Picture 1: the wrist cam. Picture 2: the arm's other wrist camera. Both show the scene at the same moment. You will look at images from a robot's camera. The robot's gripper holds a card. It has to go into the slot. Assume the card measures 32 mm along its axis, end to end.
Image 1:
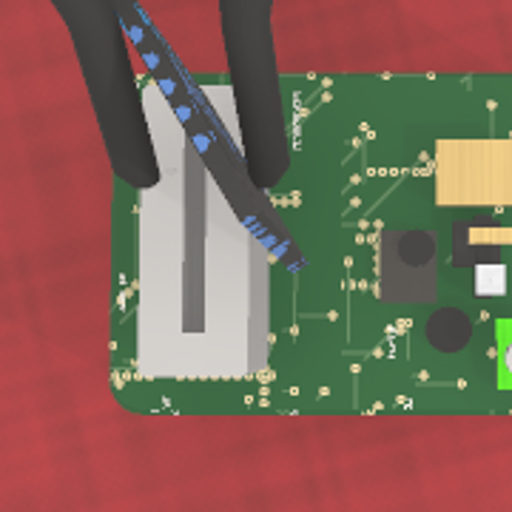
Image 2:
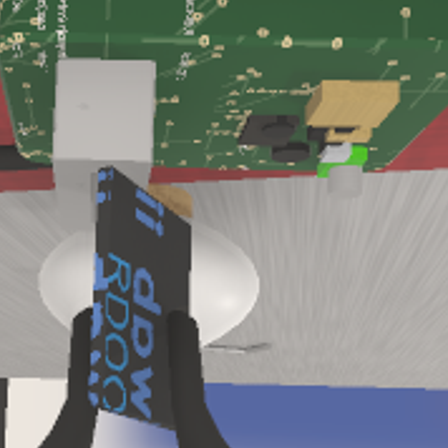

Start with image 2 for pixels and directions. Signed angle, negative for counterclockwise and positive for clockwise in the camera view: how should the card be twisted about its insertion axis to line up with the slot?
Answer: 32°
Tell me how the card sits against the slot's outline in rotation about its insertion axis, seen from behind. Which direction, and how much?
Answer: Counterclockwise, 32 degrees
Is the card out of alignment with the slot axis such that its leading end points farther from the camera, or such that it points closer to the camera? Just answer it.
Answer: farther
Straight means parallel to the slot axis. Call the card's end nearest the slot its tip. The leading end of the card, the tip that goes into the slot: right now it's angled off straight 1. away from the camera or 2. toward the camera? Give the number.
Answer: 1
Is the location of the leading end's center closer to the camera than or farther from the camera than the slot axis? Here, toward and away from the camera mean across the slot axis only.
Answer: closer
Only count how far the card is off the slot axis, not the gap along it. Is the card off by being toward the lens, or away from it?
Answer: Toward the lens, 5.2 mm.
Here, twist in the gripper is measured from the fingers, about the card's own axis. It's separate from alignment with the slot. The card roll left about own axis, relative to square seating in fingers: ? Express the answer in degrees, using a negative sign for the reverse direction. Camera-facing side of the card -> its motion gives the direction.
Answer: 32
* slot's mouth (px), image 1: (194, 229)
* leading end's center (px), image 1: (249, 183)
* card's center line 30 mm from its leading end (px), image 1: (185, 105)
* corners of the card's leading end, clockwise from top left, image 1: (191, 105), (207, 96), (309, 264), (293, 273)
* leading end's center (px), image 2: (148, 198)
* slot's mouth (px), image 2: (100, 200)
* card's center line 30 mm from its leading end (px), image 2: (142, 405)
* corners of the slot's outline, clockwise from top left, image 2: (91, 173), (111, 173), (107, 223), (91, 223)
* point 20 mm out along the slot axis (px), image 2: (94, 332)
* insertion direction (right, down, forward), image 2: [0.05, -0.99, 0.14]
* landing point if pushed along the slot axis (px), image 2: (148, 190)
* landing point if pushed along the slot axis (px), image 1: (251, 185)
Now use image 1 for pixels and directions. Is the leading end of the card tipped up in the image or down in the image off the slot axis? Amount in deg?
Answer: down, 5°
